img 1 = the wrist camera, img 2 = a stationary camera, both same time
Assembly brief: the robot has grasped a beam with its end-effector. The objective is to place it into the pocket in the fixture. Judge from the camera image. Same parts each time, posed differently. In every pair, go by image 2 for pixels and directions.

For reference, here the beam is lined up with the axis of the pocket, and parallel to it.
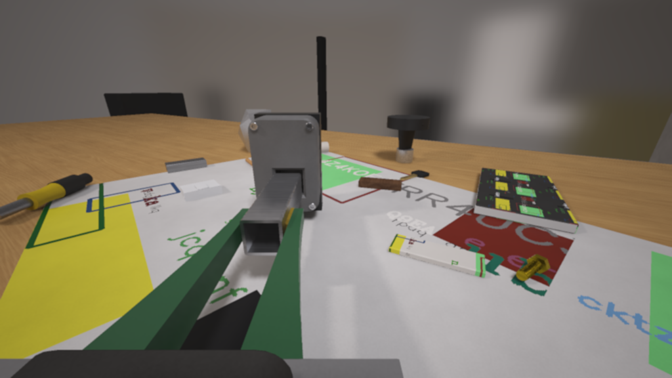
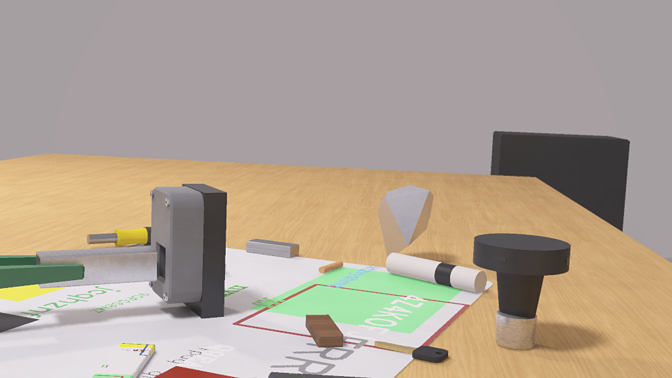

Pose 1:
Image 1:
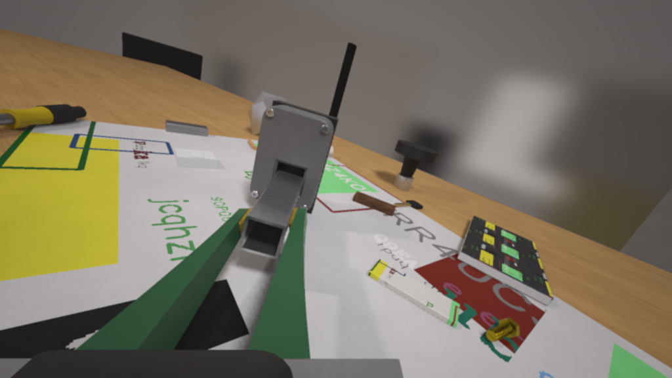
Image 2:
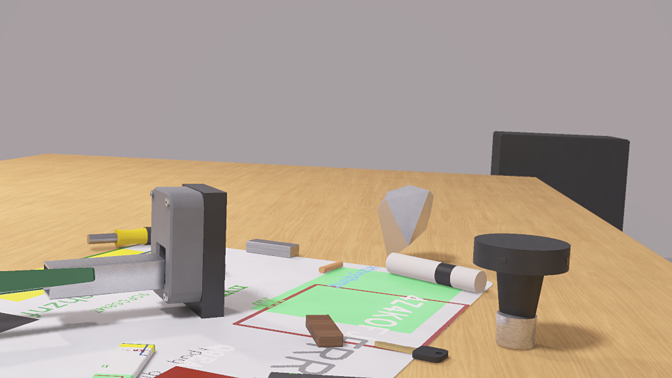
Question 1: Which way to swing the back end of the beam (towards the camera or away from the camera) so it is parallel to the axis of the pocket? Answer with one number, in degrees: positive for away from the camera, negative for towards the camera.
+3

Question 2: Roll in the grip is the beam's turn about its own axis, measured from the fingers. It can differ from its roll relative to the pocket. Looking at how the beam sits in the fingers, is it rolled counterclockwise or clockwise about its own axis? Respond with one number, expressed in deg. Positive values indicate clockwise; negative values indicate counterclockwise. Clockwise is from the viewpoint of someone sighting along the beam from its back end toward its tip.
+19

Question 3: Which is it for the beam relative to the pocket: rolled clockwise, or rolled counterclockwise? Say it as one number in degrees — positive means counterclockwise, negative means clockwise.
-3

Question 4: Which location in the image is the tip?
(159, 270)

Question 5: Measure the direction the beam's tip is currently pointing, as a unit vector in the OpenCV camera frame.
[0.86, -0.03, 0.51]

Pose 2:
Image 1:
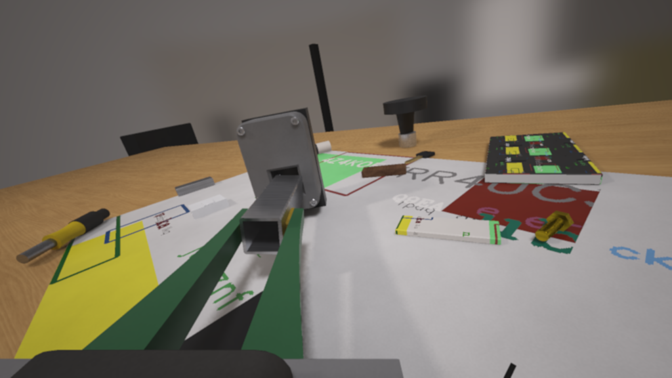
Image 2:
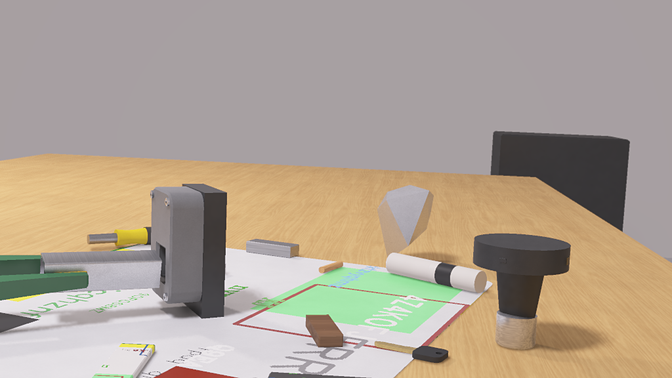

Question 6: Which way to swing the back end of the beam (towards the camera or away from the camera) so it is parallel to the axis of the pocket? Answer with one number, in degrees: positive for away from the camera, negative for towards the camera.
0

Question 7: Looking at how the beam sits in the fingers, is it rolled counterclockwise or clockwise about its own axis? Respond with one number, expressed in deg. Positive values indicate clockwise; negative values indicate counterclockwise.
0

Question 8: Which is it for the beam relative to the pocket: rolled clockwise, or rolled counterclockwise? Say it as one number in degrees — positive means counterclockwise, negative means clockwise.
-10

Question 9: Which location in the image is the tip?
(156, 268)

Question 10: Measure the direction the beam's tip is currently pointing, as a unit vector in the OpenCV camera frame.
[0.89, 0.01, 0.45]
